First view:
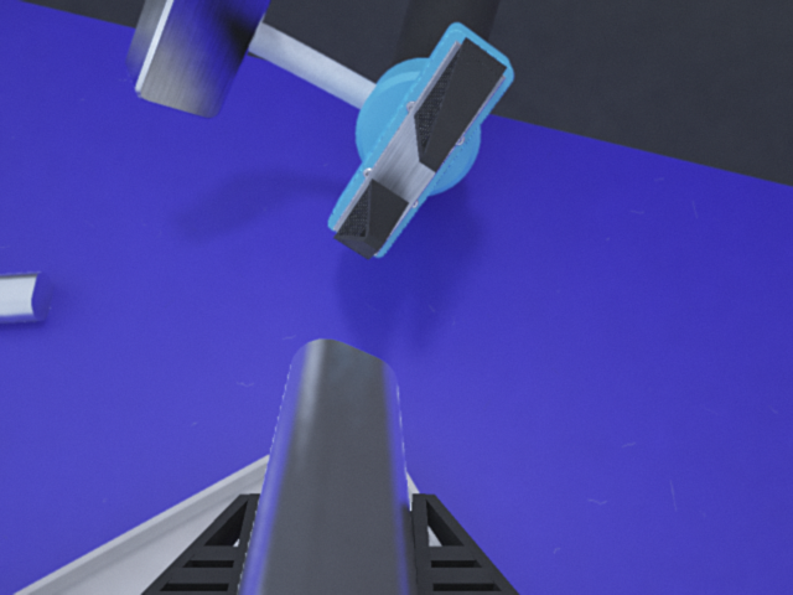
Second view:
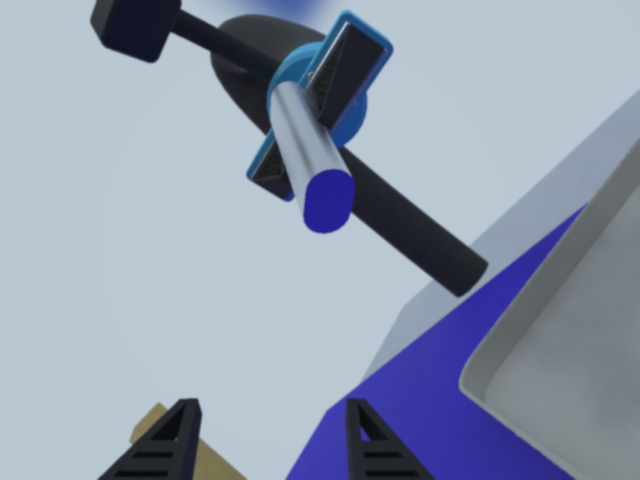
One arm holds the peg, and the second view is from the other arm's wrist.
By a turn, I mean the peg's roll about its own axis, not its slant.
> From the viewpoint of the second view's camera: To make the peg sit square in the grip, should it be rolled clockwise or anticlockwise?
clockwise

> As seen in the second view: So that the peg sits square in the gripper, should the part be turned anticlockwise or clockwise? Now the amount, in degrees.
27 degrees clockwise

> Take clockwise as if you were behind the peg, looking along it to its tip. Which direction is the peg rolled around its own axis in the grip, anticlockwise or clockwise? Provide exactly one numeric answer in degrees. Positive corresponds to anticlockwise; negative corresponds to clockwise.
-27
